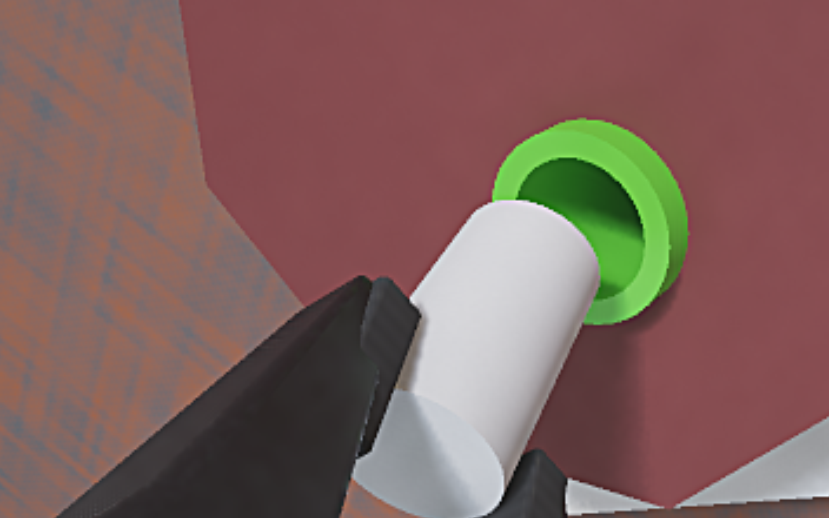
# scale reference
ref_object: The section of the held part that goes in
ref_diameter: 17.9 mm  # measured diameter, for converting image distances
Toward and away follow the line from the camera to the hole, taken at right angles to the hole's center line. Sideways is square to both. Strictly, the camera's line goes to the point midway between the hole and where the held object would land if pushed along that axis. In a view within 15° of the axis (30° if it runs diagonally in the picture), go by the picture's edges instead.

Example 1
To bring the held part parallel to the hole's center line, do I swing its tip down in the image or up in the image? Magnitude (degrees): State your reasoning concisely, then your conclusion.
Tip at [531, 260]
30 mm back along its center line: [423, 441]
If it were straight, that would be at [368, 364]
The difference has a component of 95.8 px down in the image
At about 10.29 px/mm, that's 95.8 / 10.29 = 9.3 mm
Its back end leans asin(9.3 / 30) = 18° that way, so its tip points up in the image
So: down, 18 degrees
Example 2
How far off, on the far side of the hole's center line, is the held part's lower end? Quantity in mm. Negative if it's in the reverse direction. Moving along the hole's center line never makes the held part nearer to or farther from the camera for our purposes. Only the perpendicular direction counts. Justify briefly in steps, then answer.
Tip at [531, 260], hole at [578, 230]
Gap along the axis ≈ 10.7 mm
Pushed straight in, it lands at [577, 231]
Its miss has a component of 1.5 px farther from the camera
Scale that way ≈ 6.56 px/mm
Offset = 1.5 / 6.56 = 0.2 mm
So: 0.2
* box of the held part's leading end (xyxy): [463, 200, 599, 316]
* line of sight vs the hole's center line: 36 degrees
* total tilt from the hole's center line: 18 degrees
